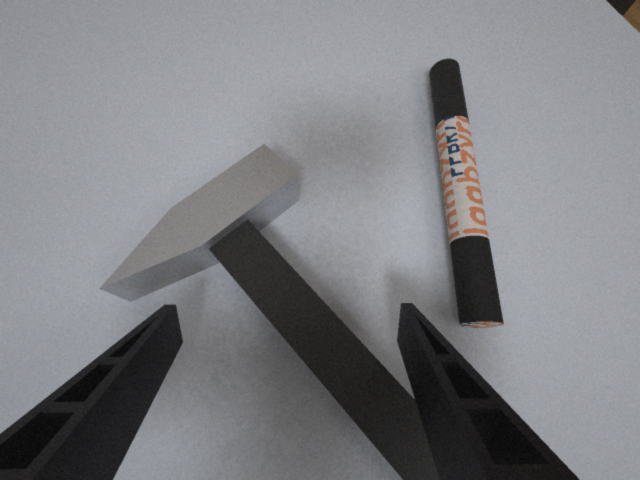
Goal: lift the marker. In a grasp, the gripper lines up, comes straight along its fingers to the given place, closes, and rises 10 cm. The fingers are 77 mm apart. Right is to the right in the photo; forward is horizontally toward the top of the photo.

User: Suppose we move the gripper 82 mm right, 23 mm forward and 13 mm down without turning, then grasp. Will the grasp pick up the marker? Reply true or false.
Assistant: true

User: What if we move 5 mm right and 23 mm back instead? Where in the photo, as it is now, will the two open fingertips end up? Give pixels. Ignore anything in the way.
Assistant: (182, 396) and (420, 394)
